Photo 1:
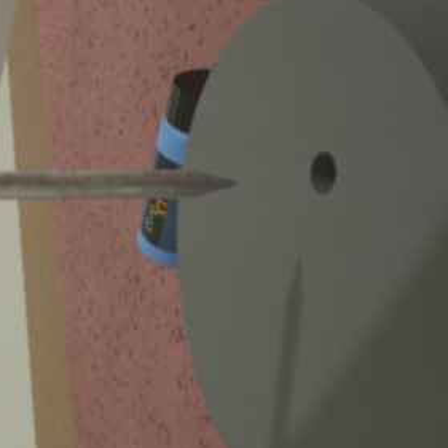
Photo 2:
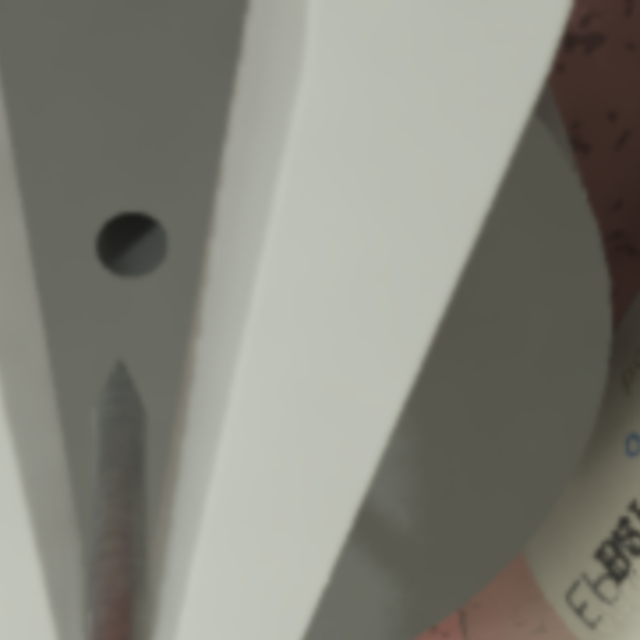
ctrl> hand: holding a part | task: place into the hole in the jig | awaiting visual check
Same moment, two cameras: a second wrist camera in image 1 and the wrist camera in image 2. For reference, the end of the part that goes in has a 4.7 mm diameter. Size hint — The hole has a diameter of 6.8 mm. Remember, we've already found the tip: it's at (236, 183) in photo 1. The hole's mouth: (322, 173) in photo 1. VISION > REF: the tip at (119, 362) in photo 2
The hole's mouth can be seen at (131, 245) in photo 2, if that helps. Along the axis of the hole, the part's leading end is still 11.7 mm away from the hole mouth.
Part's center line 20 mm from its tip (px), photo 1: (111, 184)
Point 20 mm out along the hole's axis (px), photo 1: (195, 176)
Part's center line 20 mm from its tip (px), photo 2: (118, 518)
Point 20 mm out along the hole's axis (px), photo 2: (139, 384)
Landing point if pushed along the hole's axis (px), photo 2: (116, 283)
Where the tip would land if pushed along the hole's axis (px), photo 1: (308, 181)
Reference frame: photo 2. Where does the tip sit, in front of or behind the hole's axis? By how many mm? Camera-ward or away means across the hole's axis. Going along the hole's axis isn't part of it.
3.9 mm behind
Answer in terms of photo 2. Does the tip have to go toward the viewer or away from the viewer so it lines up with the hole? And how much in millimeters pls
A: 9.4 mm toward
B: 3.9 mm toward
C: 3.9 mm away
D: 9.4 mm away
B
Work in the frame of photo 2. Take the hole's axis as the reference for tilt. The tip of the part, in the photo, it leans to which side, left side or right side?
right
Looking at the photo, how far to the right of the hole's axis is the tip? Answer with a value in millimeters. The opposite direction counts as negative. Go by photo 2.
-1.7
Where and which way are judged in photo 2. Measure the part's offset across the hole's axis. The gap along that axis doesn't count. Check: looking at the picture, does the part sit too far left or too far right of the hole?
Too far left
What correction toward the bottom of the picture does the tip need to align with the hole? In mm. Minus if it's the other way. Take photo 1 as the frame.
-1.2
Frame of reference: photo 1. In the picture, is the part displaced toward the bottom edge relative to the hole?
Yes
